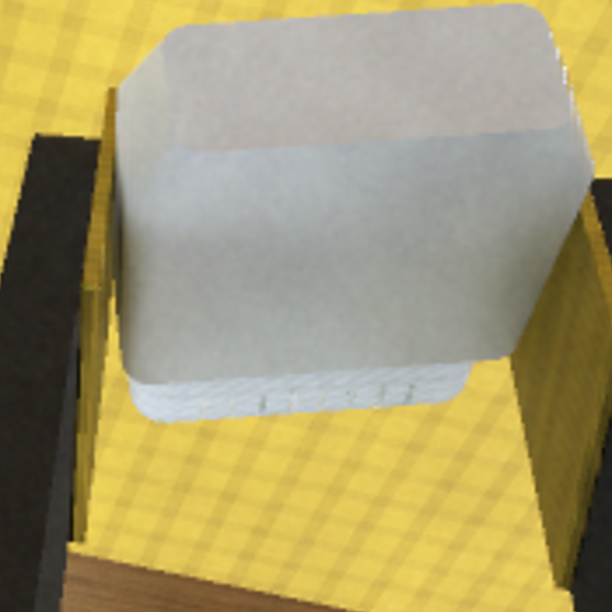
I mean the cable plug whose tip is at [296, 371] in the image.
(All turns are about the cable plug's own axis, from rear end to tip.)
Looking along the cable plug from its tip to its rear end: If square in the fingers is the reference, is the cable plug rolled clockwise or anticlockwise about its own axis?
clockwise
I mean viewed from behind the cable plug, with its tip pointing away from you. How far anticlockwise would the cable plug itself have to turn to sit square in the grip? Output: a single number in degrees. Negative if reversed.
-10
